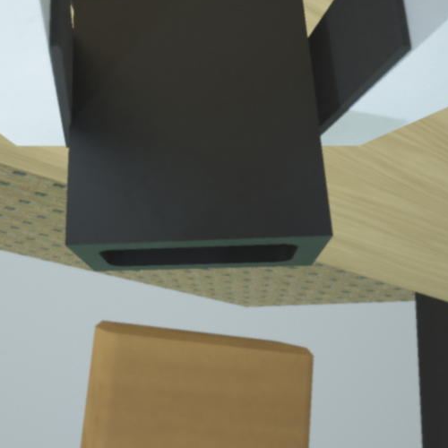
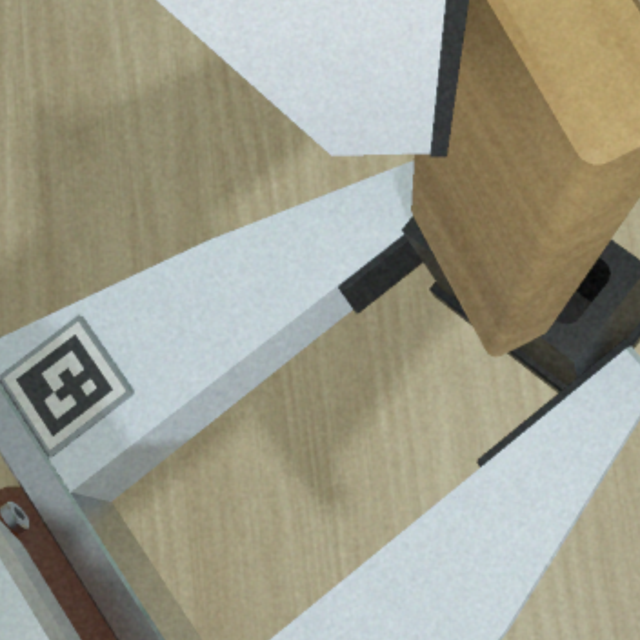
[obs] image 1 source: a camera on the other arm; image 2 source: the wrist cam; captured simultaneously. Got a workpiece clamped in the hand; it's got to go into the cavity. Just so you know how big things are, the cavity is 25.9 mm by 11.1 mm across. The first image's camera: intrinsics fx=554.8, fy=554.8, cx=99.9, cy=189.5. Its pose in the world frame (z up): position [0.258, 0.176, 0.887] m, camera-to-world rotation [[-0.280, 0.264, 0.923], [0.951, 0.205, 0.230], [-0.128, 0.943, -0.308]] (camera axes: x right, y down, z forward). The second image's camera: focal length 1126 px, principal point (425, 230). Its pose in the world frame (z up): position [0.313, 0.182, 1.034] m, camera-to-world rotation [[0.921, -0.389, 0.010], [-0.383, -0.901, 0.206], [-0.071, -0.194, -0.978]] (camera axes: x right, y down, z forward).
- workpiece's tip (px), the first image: (201, 333)
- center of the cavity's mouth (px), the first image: (196, 256)
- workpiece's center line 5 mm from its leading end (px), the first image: (198, 377)
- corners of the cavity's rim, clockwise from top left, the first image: (95, 250), (300, 243), (290, 261), (110, 266)
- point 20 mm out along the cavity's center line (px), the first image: (203, 413)
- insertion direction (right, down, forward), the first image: [0.01, -0.94, 0.33]
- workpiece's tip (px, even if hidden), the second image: (479, 267)
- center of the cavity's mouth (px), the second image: (522, 247)
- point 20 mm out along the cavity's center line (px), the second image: (510, 208)
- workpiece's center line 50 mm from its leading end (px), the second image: (519, 136)
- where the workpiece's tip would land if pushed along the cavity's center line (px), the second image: (487, 284)
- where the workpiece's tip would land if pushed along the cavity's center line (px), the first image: (197, 243)
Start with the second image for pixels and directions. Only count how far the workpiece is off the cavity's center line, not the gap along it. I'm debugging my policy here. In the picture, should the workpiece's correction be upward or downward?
Upward
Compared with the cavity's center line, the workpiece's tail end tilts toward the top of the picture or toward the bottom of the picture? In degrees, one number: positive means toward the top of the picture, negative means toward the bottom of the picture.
1
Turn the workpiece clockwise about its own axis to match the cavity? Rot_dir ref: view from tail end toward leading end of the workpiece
no
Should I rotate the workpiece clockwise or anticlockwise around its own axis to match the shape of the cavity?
anticlockwise
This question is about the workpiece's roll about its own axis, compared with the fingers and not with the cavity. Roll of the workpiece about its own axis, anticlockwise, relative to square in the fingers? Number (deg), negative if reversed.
25
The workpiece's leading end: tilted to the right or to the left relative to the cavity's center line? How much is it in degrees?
left, 11 degrees
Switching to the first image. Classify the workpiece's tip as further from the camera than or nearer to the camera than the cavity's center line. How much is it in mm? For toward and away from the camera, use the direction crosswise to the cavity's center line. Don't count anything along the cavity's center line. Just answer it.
nearer, 7.5 mm
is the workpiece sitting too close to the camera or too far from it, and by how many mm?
too close to the camera, 7.5 mm
